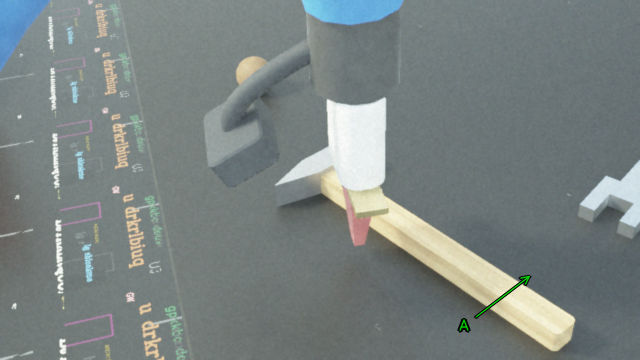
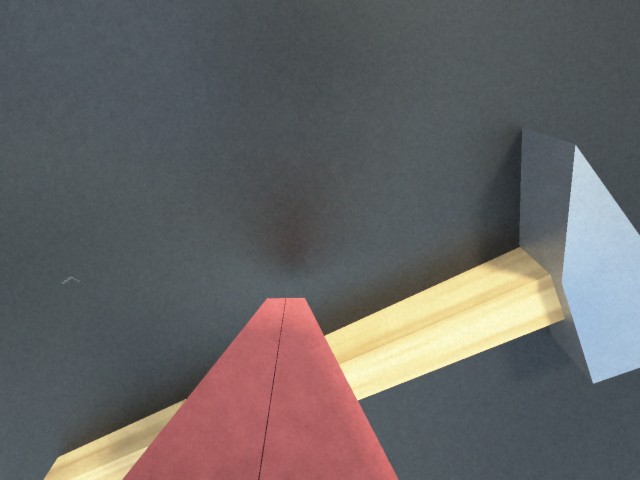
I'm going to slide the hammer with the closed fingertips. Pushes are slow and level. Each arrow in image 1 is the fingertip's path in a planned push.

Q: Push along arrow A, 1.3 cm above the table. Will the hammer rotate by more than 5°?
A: Yes.
